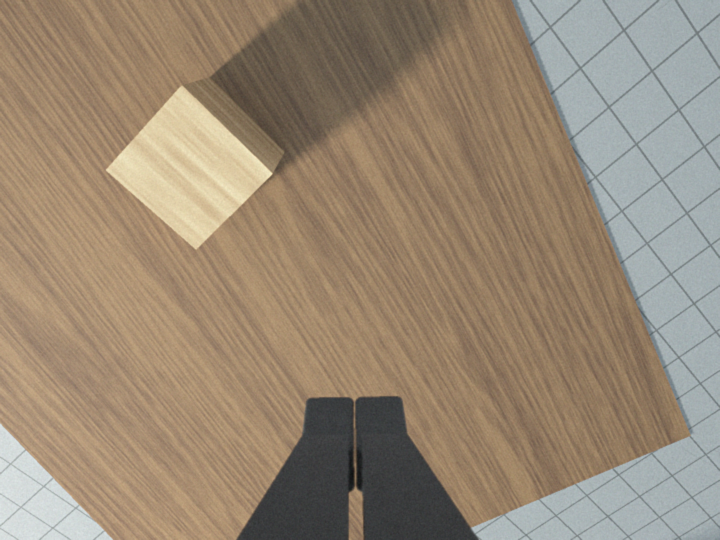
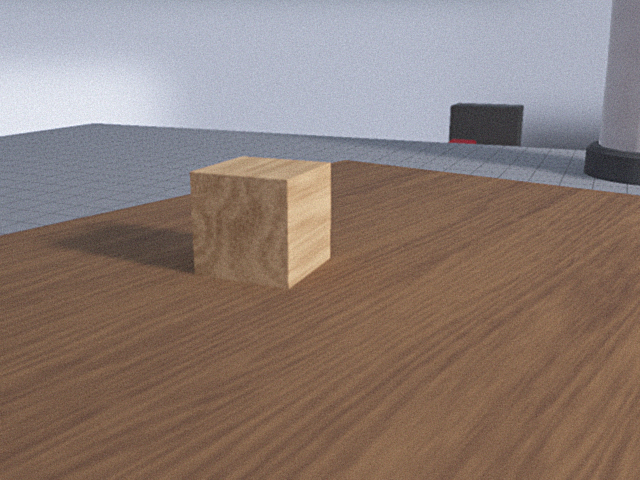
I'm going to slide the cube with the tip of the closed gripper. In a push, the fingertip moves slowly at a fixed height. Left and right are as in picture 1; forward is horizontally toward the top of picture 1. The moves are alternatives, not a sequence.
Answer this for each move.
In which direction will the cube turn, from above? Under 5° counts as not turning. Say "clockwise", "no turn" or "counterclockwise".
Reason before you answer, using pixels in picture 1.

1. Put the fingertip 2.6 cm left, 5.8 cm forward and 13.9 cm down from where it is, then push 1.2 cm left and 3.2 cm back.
Center of mass: (203, 160)
Path: (283, 72) to (256, 156)
Looking along the push, its line passes 1.8 cm left of the center of mass.
Pushing on the left turns it clockwise.
Answer: clockwise

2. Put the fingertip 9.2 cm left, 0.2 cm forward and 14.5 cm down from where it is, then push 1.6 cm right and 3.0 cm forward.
Center of mass: (203, 160)
Path: (137, 209) to (167, 139)
Looking along the push, its line passes 1.8 cm left of the center of mass.
Pushing on the left turns it clockwise.
Answer: clockwise

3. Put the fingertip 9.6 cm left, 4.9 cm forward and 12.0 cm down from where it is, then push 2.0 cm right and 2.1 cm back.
Center of mass: (203, 160)
Path: (84, 102) to (148, 160)
Looking along the push, its line passes 1.2 cm right of the center of mass.
Pushing on the right turns it counterclockwise.
Answer: counterclockwise

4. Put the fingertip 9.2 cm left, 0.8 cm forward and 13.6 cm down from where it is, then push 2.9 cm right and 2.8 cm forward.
Center of mass: (203, 160)
Path: (128, 201) to (192, 132)
Looking along the push, its line passes 1.0 cm left of the center of mass.
Pushing on the left turns it clockwise.
Answer: clockwise

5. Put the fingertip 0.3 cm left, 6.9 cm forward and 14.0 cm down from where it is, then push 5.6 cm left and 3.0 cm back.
Center of mass: (203, 160)
Path: (341, 40) to (201, 120)
Looking along the push, its line passes 1.3 cm right of the center of mass.
Pushing on the right turns it counterclockwise.
Answer: counterclockwise

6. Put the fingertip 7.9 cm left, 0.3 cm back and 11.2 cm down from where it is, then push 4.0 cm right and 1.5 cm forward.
Center of mass: (203, 160)
Path: (143, 246) to (244, 206)
Looking along the push, its line passes 2.0 cm right of the center of mass.
Pushing on the right turns it counterclockwise.
Answer: counterclockwise
